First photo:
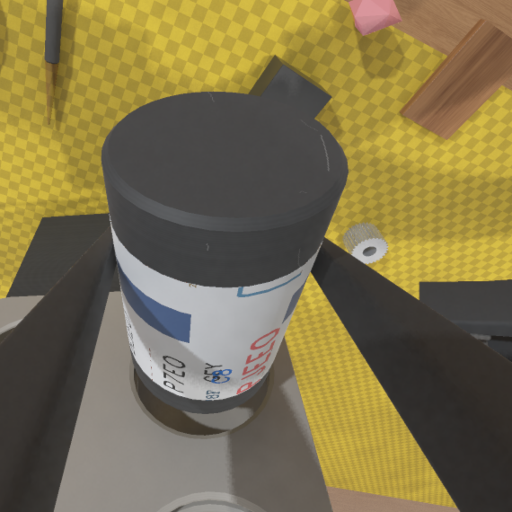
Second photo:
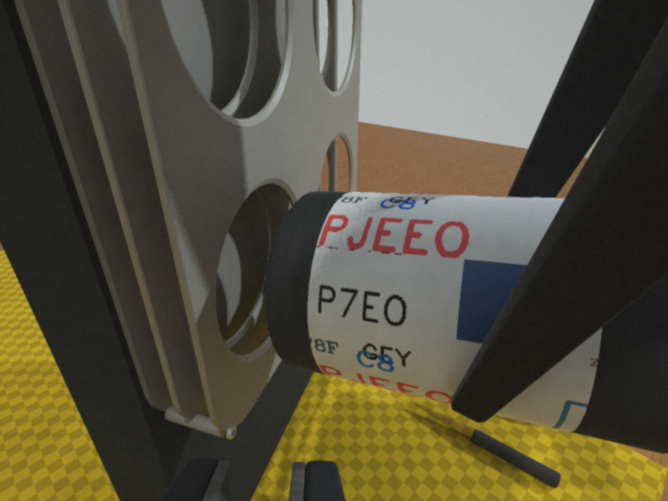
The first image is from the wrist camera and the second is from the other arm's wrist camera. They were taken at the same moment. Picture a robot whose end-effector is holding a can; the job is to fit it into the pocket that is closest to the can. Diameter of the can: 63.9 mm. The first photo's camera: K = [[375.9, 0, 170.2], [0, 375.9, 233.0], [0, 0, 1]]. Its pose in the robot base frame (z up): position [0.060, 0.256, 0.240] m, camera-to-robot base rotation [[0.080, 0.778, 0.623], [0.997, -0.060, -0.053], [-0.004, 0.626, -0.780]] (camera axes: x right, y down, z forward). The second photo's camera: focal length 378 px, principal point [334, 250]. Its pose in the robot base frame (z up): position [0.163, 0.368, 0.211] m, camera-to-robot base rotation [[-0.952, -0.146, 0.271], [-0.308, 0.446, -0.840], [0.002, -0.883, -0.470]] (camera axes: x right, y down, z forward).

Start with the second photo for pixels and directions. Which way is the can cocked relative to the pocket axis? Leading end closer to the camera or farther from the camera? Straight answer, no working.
Farther
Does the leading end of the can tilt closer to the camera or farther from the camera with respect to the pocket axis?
Farther
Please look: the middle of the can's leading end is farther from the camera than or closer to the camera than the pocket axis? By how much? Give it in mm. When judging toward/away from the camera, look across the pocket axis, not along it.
0.4 mm closer
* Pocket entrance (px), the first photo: [200, 363]
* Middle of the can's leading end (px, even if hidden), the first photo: [200, 343]
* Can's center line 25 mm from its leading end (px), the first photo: [203, 312]
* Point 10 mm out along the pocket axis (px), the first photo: [199, 351]
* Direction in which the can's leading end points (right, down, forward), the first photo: [0.00, 0.71, 0.70]
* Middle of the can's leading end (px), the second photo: [309, 277]
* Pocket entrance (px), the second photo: [268, 269]
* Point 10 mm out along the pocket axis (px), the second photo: [292, 274]
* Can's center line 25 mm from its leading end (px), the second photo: [373, 286]
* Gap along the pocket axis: 16.9 mm
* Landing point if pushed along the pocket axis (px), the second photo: [268, 270]
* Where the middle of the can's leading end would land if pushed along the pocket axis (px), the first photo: [201, 363]
